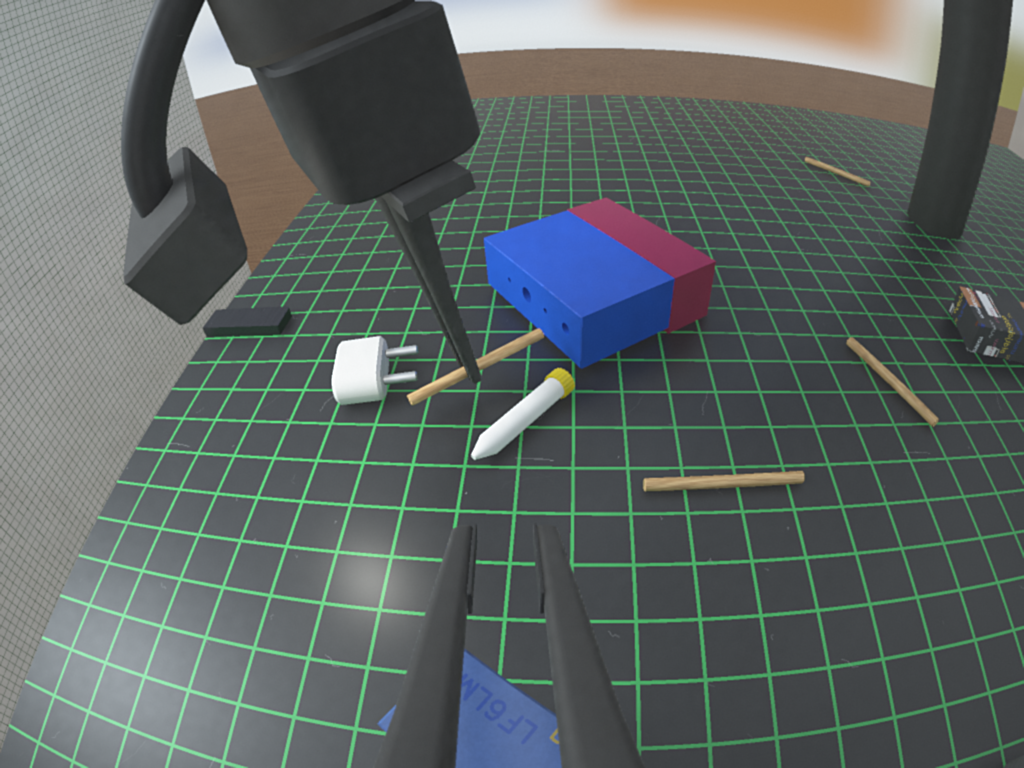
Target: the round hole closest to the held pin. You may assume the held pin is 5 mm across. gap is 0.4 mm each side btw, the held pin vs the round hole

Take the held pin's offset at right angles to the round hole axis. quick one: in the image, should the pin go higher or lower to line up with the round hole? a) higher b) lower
b
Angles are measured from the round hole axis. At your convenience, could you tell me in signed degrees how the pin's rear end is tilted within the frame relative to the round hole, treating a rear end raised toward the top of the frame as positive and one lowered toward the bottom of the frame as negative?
-3.6°
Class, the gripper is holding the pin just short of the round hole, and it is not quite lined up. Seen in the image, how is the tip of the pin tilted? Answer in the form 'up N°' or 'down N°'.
up 3.6°
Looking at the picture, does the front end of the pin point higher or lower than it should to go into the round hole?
higher
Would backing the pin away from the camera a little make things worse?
Yes
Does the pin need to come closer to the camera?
Yes.
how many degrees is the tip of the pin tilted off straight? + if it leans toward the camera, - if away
+7.2°
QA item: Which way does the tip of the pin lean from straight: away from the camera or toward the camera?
The tip leans 7.2° toward the camera.
